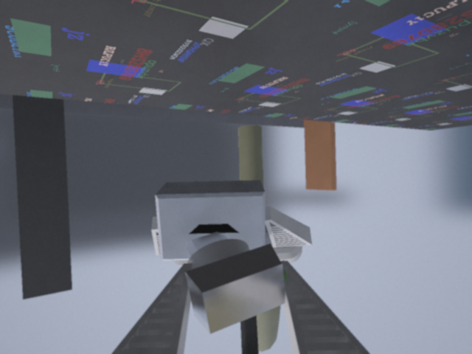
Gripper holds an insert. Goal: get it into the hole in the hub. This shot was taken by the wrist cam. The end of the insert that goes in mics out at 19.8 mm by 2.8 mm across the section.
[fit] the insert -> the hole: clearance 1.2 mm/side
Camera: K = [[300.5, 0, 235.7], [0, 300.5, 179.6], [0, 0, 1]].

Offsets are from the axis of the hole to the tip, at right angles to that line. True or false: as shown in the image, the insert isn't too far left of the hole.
False
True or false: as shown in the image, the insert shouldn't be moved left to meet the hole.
True
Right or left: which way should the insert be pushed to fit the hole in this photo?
It should be pushed to the right.
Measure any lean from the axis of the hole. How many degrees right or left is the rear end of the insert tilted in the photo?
21° right.
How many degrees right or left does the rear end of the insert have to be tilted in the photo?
21° left.
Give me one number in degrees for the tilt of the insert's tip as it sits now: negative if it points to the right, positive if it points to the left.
+21°
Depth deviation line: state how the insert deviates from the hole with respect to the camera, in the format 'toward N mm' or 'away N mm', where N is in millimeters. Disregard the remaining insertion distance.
away 3.5 mm
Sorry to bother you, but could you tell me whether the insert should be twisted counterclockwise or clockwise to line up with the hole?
Clockwise
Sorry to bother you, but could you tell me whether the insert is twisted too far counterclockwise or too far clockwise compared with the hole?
Counterclockwise
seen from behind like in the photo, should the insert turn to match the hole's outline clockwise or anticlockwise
clockwise
